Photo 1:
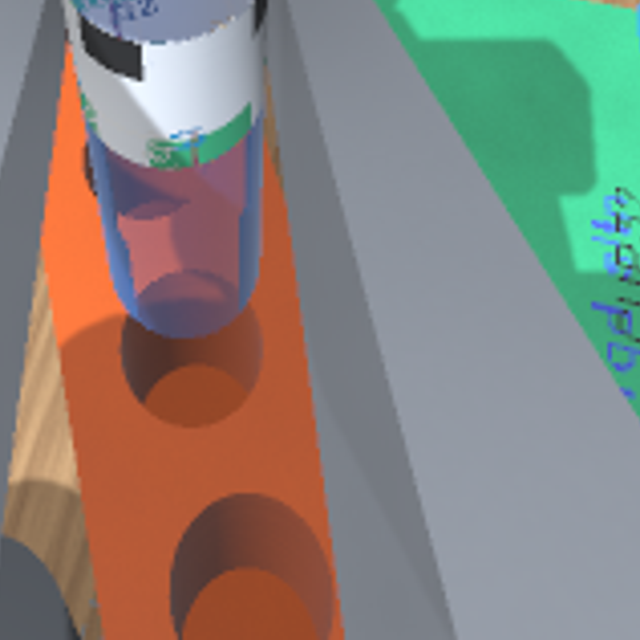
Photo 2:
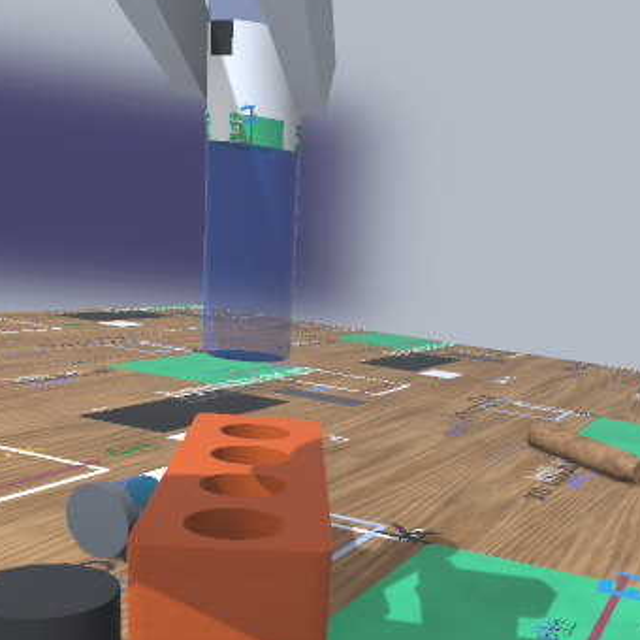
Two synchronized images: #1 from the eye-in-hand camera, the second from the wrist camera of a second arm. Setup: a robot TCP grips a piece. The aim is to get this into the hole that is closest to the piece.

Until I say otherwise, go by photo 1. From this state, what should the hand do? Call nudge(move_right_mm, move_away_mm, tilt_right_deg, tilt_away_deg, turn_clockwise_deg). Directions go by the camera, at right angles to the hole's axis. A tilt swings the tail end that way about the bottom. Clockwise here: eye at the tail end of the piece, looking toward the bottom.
nudge(0.0, 0.6, 0, 0, 0)
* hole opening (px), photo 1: (191, 344)
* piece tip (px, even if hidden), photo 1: (184, 258)
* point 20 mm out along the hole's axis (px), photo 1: (187, 295)
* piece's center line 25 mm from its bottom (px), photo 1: (178, 177)
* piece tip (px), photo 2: (246, 355)
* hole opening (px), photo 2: (243, 484)
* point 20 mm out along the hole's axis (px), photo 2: (245, 412)
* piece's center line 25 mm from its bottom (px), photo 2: (250, 255)
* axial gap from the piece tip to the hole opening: 35 mm
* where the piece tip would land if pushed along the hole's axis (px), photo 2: (243, 485)
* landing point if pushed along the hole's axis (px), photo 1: (191, 348)
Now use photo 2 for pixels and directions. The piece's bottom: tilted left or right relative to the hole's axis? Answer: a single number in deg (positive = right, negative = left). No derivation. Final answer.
0
